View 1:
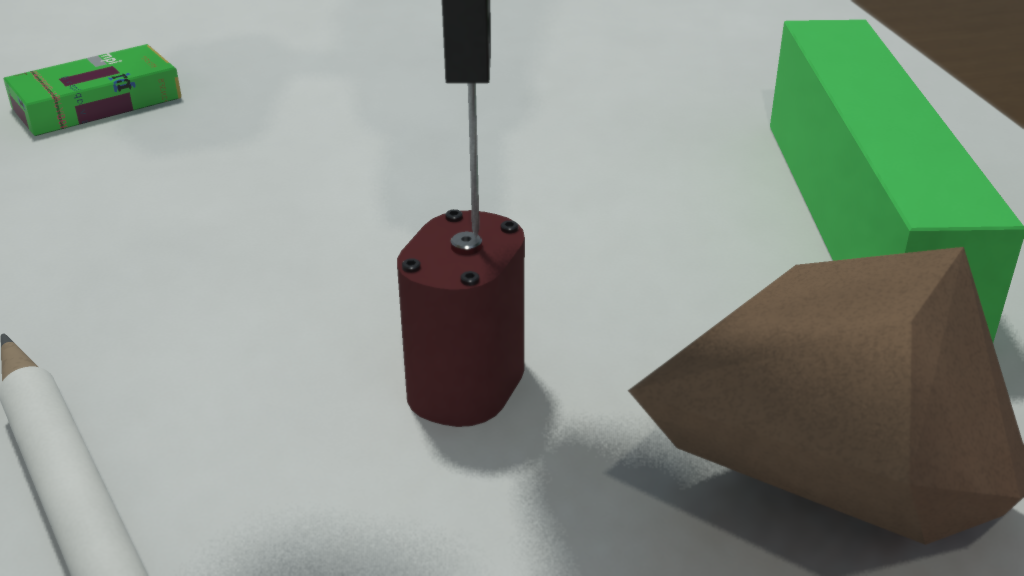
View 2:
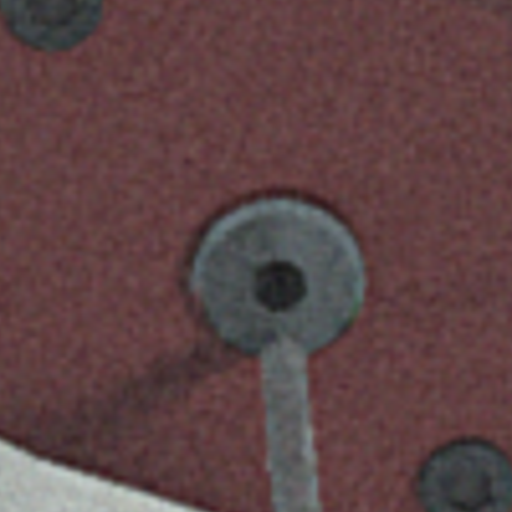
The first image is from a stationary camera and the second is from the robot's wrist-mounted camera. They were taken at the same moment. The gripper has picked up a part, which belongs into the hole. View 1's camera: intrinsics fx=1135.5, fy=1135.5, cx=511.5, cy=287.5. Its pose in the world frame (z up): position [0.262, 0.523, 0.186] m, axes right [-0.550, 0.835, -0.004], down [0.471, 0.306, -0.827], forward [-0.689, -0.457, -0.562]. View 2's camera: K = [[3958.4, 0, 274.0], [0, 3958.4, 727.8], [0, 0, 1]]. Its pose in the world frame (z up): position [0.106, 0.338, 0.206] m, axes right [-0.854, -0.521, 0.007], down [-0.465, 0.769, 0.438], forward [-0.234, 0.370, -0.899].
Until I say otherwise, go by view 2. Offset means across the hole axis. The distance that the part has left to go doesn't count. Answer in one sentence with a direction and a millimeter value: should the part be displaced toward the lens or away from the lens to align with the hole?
It should be displaced 2.3 mm toward the lens.
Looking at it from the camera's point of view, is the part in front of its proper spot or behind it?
behind
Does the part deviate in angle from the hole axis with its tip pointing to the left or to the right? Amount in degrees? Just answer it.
Left, 1 degree
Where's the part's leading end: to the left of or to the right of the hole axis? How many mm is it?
0.0 mm
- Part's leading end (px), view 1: [476, 238]
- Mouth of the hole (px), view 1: [466, 238]
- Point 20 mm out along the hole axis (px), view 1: [463, 164]
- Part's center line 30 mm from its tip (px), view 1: [472, 123]
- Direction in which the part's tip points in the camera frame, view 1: [0.01, 0.84, 0.54]
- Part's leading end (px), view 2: [281, 338]
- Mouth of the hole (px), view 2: [278, 286]
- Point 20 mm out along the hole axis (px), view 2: [283, 459]
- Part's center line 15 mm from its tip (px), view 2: [292, 467]
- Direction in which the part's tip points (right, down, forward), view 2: [-0.03, -0.44, 0.90]
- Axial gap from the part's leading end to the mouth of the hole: 0.2 mm
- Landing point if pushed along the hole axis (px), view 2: [281, 336]
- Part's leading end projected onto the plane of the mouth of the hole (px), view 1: [476, 238]
